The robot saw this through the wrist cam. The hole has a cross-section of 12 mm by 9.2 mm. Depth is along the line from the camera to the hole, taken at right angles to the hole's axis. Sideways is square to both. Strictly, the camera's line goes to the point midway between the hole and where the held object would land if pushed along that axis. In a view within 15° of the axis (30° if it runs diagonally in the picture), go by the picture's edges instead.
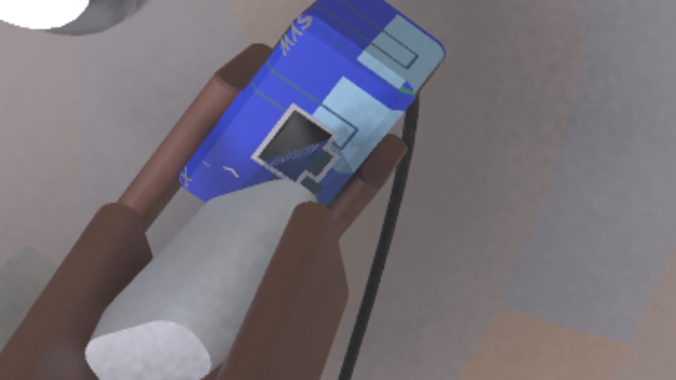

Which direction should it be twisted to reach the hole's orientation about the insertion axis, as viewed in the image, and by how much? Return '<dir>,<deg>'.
counterclockwise,30
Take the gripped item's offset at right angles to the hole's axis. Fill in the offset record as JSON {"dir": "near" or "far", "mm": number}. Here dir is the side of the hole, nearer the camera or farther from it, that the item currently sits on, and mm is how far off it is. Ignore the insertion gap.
{"dir": "near", "mm": 4.2}
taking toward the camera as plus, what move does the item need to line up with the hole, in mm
-4.2 mm
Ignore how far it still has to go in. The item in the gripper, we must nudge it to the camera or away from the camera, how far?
Away from the camera, 4.2 mm.
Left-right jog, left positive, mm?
3.8 mm
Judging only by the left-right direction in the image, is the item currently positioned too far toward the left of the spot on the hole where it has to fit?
No
